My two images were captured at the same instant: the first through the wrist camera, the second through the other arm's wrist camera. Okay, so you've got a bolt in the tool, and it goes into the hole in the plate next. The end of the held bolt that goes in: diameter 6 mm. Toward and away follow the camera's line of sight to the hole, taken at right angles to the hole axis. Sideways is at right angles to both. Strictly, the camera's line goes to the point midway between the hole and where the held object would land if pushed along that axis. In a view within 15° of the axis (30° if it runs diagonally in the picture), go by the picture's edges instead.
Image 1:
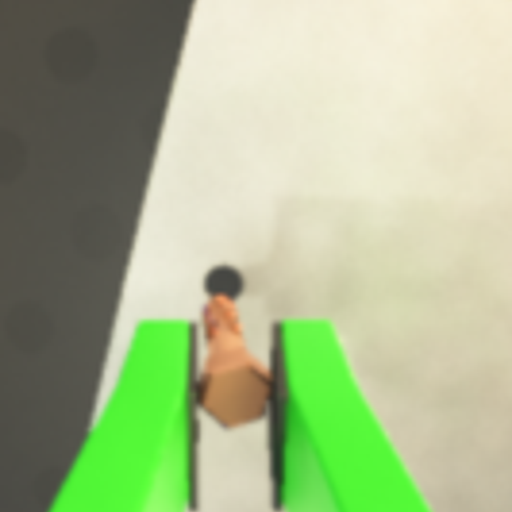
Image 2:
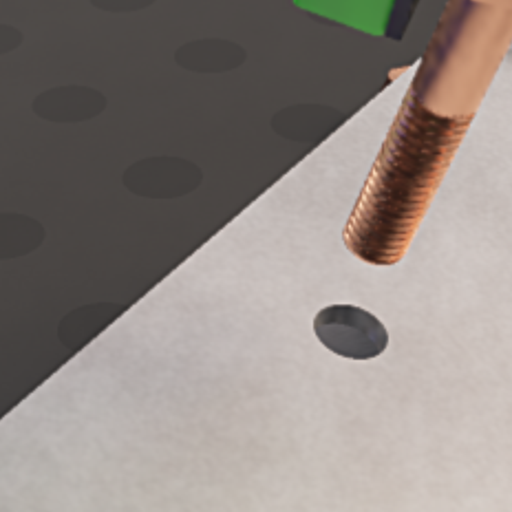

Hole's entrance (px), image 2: [350, 331]

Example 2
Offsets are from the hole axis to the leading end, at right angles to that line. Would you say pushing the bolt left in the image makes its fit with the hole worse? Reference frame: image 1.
Yes

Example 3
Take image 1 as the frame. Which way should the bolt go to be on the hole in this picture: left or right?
right
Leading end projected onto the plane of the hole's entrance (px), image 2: [336, 339]
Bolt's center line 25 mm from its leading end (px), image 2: [478, 25]
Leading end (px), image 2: [373, 243]
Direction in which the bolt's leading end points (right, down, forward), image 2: [-0.19, 0.59, 0.78]
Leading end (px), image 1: [218, 313]
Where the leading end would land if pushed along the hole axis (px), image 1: [218, 294]
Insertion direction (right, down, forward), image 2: [-0.16, 0.66, 0.74]
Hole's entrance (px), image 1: [223, 284]

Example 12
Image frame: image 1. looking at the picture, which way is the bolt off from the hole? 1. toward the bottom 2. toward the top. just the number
1

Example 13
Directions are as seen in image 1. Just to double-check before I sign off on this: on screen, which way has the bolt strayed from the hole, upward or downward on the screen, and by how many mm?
Downward, 1.8 mm

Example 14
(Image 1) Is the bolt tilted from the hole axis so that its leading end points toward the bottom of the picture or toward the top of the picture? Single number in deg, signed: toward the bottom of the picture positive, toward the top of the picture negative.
-3

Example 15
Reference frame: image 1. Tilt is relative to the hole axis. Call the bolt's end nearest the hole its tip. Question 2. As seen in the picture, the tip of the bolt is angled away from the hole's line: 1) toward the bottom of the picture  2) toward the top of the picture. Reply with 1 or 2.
2

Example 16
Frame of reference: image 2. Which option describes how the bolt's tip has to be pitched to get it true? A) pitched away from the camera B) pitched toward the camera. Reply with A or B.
B

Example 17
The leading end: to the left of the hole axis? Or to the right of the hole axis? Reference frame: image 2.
Left

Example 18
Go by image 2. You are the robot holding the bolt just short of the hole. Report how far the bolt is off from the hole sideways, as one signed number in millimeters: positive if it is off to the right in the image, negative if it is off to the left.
-1.0 mm

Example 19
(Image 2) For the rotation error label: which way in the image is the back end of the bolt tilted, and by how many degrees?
Right, 3°
